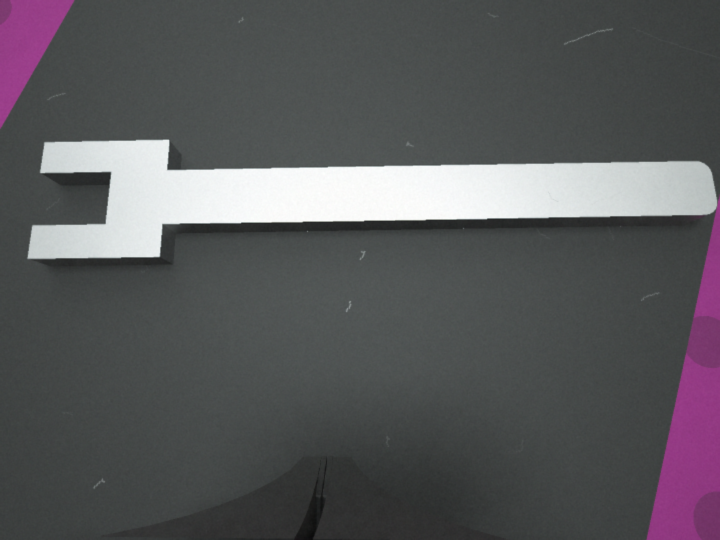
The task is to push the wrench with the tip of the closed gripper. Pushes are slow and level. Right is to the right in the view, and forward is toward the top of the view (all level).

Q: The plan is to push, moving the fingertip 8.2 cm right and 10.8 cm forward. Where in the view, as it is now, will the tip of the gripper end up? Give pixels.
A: [605, 93]

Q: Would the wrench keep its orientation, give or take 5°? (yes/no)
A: no
